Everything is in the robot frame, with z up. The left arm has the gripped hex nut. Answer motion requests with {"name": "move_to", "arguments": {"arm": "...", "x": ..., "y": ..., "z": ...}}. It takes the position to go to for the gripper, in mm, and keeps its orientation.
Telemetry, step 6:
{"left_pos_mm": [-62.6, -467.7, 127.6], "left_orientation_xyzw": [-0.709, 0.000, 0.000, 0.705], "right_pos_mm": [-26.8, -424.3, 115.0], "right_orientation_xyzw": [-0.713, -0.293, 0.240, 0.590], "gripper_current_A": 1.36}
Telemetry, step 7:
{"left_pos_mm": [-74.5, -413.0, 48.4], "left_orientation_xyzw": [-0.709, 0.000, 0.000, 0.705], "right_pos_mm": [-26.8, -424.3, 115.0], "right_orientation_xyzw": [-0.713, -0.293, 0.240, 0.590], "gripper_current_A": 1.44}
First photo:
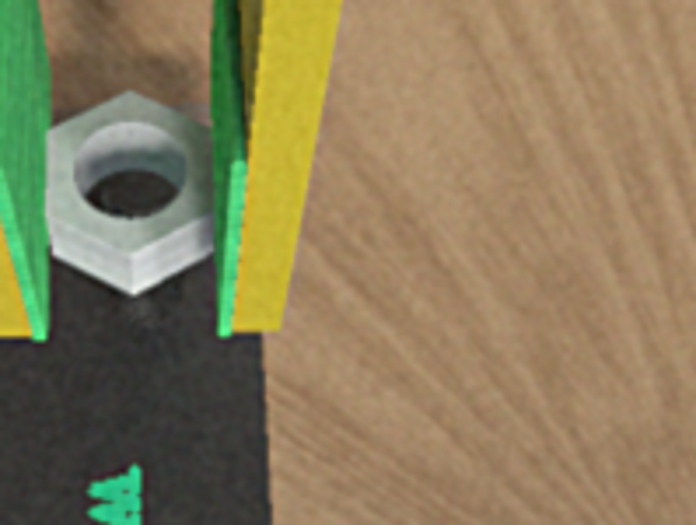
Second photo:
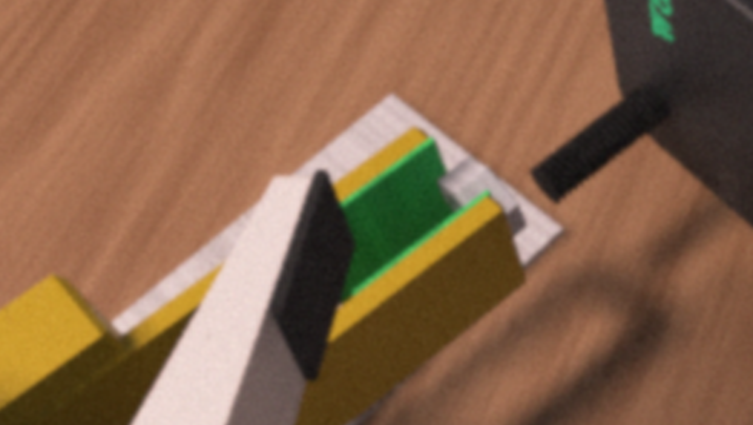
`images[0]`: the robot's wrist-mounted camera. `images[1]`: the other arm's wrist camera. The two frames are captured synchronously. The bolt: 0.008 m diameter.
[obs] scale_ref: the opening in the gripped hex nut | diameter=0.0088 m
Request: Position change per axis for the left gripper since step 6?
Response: [-11.9, 54.7, -79.2]
